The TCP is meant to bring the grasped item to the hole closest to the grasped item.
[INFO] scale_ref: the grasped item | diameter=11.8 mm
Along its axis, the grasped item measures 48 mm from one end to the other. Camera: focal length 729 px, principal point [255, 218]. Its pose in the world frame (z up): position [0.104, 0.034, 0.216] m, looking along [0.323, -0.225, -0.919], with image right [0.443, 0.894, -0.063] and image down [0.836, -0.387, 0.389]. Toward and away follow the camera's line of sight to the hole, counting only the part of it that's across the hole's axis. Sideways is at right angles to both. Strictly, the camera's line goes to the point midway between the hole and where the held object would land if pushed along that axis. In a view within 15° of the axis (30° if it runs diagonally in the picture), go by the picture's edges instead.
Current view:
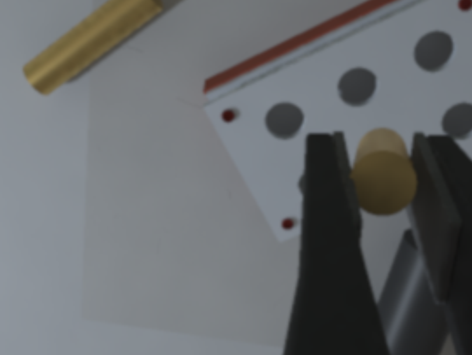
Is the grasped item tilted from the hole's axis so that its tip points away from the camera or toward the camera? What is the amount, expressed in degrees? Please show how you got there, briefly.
If it were straight, the grasped item would be seen about 26° from end-on
It's seen about 7° from end-on
Its rear end leans 26 - 7 = 19° toward the camera, so its tip points away from the camera
=> Away, 19°
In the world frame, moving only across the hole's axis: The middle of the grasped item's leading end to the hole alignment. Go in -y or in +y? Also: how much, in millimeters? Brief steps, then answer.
Move right ≈ -0.3 mm, along [0.08, 1.00, -0.01]
Move away from the camera ≈ -0.9 mm, along [0.99, -0.08, -0.12]
y: -0.3 × 1.0 + -0.9 × -0.08 = -0.2 mm
=> -y, 0.2 mm
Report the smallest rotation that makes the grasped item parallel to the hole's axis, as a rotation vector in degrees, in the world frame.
[0, 19, 0]
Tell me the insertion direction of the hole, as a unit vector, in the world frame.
[-0.12, 0.00, -0.99]
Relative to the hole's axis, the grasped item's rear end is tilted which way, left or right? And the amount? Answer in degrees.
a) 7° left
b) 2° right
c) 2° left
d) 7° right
c
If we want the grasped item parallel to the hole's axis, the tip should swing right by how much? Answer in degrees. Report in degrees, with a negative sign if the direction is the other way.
-2
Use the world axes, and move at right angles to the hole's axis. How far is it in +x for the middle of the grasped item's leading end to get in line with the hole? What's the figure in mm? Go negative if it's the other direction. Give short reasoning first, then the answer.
Move right ≈ -0.3 mm, along [0.08, 1.00, -0.01]
Move away from the camera ≈ -0.9 mm, along [0.99, -0.08, -0.12]
x: -0.3 × 0.08 + -0.9 × 0.99 = -0.9 mm
=> -0.9
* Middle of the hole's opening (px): [357, 87]
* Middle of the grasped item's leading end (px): [381, 152]
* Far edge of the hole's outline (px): [364, 105]
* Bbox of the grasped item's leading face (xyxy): [356, 127, 406, 176]
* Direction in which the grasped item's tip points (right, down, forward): [0.16, -0.20, 0.97]
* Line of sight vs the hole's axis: 20°
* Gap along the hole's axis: 44.8 mm
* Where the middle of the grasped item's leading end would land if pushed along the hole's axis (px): [359, 89]
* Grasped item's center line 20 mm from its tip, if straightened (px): [394, 190]
